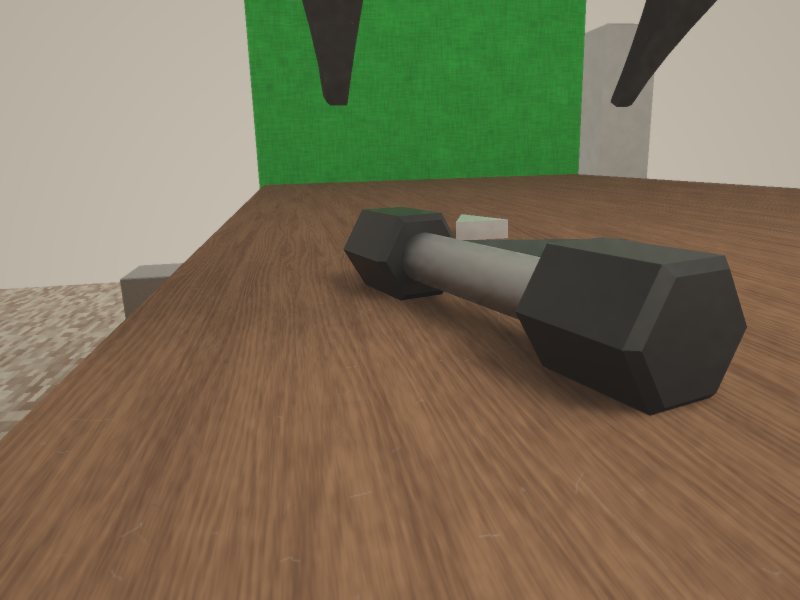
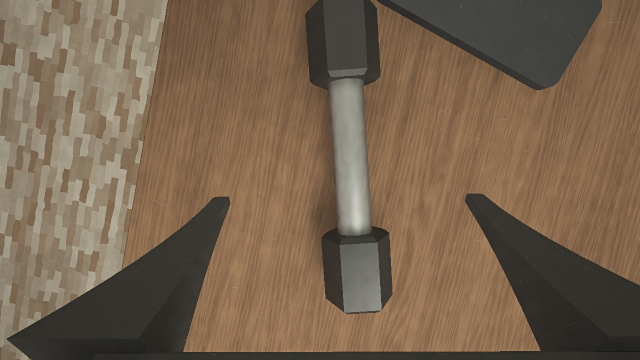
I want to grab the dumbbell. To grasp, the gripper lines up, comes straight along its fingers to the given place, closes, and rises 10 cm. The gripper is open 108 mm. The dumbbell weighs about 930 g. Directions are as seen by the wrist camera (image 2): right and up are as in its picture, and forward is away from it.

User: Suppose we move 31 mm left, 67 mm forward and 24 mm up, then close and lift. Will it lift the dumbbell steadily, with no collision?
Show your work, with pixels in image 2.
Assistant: Open fingertips: (216, 159) and (371, 157)
Their height above the table: 17 mm
Way in: clear.
The fingers overlap it by 19 mm from their tips.
Width at the pads: 24 mm
Once gripped, the pads press on it about 5° from head-on.
Weight: about 930 g
Center of mass: (350, 158)
The pads can hold that.
Answer: Yes.
